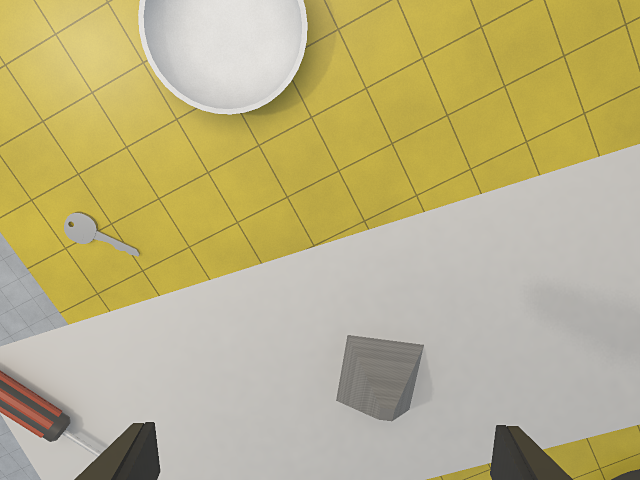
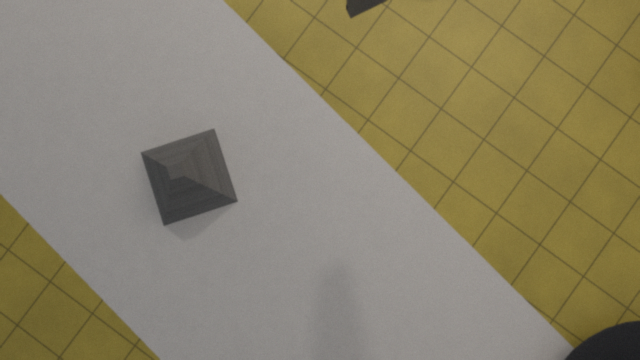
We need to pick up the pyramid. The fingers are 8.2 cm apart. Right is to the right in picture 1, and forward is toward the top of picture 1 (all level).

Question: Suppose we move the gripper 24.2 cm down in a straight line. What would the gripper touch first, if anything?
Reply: The table
